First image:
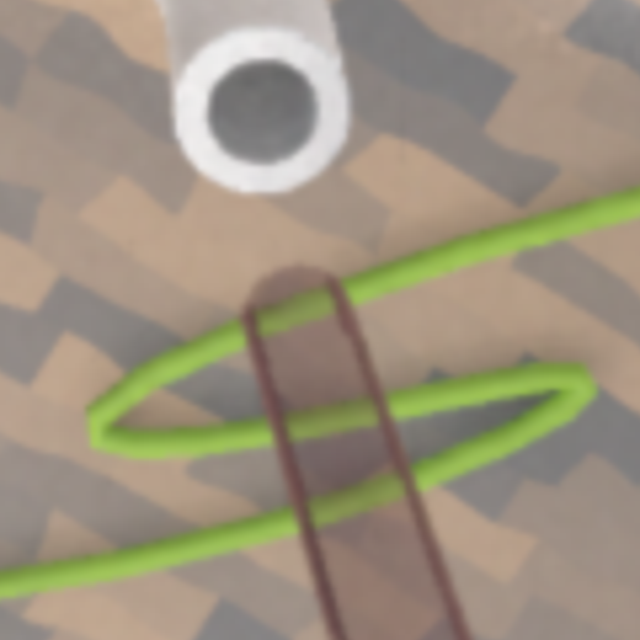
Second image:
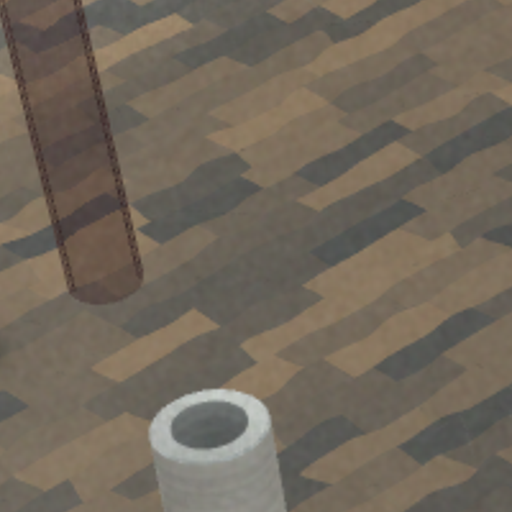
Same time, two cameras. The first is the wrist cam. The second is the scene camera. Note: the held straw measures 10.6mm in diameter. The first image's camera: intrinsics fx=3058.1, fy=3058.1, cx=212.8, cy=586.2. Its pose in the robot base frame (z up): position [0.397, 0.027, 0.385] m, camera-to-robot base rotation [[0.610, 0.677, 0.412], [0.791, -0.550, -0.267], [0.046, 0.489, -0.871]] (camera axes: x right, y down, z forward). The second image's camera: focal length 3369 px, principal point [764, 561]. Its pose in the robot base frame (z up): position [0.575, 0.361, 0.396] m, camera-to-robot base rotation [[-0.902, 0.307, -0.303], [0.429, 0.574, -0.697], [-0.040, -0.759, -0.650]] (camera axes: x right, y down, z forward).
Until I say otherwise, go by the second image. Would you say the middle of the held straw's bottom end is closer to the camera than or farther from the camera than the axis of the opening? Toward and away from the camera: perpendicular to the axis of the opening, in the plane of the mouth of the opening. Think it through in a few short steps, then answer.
The second image: tip at [105, 280], opening at [209, 424]
The first image: tip at [297, 317], opening at [262, 112]
Let g be the gap along the axis, d the offset away from the second image's camera, and s the offset to the right in the second image
s ≈ -10.4 mm
In the second image it looks 22.3 mm out along the axis: 0.8 g + 0.6 d + 0.01 s = 22.3
In the first image it looks 0.0 mm across the axis (right is positive): -0.96 d - 0.29 s = 0.0
Solving: g = 25.6 mm, d = 3.1 mm
Answer: Farther
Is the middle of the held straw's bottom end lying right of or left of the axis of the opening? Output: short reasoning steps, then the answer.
Tip at [105, 280], opening at [209, 424]
Gap along the axis ≈ 25.7 mm
Pushed straight in, it lands at [135, 424]
Its miss has a component of 72.6 px left
Scale that way ≈ 7.0 px/mm
Offset = 72.6 / 7.0 = 10.4 mm
Answer: Left
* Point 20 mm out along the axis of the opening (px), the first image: [275, 187]
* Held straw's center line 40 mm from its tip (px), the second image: [49, 44]
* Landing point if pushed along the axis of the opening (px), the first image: [279, 212]
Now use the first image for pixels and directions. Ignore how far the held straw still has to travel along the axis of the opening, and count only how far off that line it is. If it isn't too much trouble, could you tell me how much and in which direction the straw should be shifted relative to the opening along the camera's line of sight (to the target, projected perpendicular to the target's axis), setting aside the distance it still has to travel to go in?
10.8 mm toward the camera
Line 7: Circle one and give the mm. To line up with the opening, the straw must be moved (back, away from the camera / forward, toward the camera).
Forward, toward the camera, 10.8 mm
